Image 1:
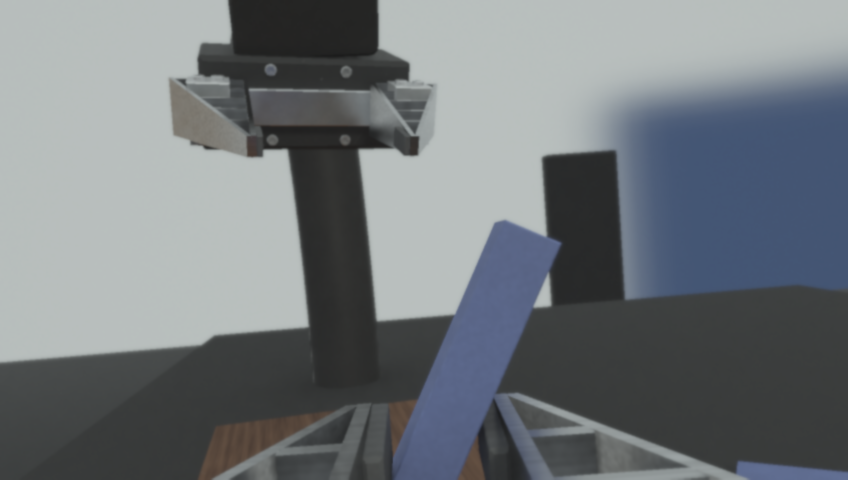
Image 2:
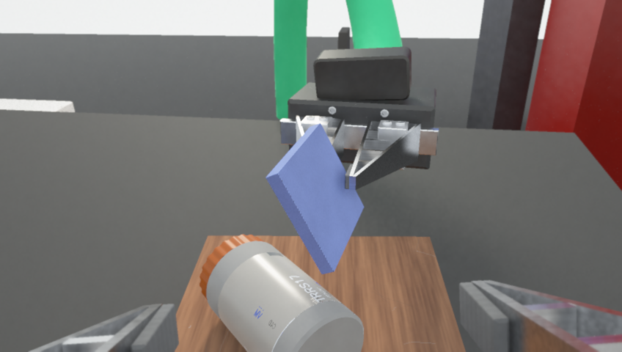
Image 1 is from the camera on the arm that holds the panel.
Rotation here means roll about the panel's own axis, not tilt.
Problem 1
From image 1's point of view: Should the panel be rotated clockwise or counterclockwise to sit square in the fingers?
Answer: Counterclockwise
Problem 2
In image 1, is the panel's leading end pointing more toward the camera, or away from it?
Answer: Away
